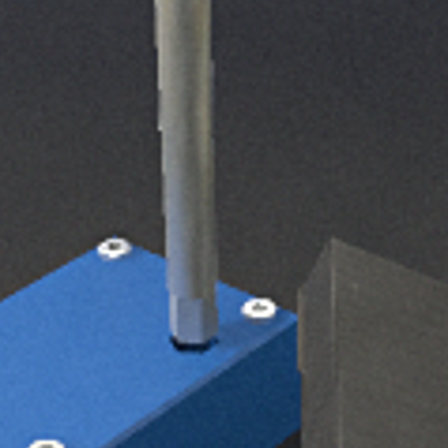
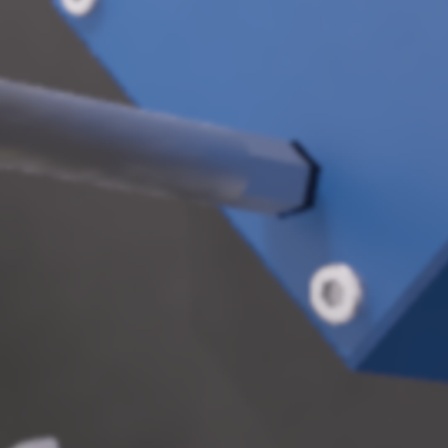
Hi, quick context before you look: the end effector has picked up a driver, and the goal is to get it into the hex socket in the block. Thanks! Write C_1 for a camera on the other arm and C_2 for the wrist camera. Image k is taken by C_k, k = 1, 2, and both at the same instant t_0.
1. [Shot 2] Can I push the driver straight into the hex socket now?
Yes. It's lined up and straight, so push it straight in.
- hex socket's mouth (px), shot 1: [194, 340]
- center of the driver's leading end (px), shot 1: [194, 333]
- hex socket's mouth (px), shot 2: [288, 179]
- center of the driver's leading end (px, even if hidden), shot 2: [281, 178]
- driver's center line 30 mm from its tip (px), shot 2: [83, 139]
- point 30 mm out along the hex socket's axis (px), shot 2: [92, 140]
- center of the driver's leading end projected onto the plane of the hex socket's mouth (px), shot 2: [289, 180]
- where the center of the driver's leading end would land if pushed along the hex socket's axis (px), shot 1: [194, 339]
